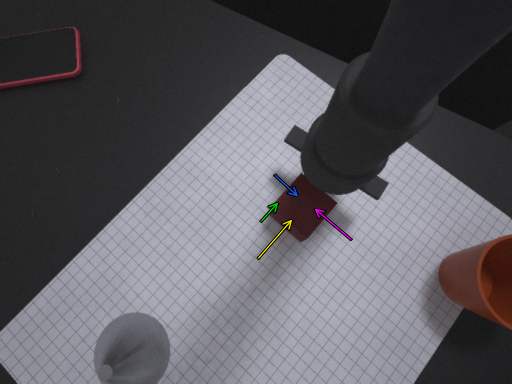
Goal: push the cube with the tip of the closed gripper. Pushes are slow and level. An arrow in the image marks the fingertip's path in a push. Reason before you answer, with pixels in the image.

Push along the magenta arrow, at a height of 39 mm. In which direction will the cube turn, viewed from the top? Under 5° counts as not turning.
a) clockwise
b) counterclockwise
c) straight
Center of mass: [300, 209]
Path: [351, 239] to [315, 209]
Looking along the push, its line passes 7 mm right of the center of mass.
Pushing on the right turns it counterclockwise.
Answer: b
